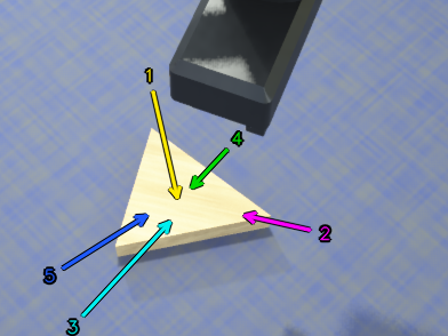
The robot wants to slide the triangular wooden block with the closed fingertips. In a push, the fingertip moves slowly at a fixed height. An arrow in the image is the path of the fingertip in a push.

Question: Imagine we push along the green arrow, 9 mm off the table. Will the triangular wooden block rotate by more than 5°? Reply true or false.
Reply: false
